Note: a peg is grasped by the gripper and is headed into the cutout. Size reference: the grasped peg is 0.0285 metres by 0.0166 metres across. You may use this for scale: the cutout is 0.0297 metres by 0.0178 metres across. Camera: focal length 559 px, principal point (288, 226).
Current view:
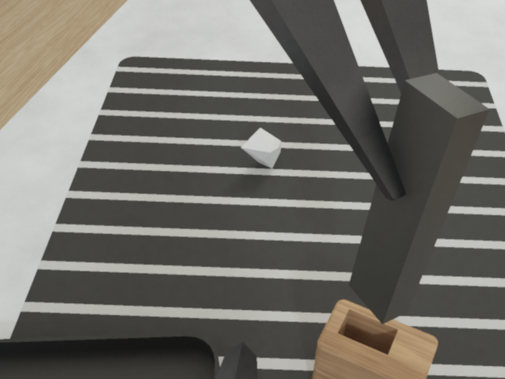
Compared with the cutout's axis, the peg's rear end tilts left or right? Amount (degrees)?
right, 2°

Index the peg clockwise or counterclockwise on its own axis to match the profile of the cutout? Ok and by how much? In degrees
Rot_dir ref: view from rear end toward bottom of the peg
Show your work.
Across its bottom, its midline runs from (361, 279) to (395, 318)
Matched to the cutout, that would run from (351, 287) to (403, 309)
So it's rolled about 33° clockwise
Final answer: counterclockwise, 33°

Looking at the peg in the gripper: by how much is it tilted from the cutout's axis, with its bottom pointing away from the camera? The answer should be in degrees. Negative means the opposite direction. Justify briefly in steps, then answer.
If it were straight, the peg would be seen about 35° from end-on
It's seen about 42° from end-on
Its rear end leans 42 - 35 = 7° away from the camera, so its bottom points towards the camera
Final answer: -7

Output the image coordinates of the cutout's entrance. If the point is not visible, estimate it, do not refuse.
(368, 331)

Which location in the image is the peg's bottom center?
(377, 298)

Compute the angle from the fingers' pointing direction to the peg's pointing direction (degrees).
45°

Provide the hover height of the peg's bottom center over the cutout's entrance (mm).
32.8 mm

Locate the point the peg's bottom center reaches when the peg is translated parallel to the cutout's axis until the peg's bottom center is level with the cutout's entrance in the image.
(368, 331)
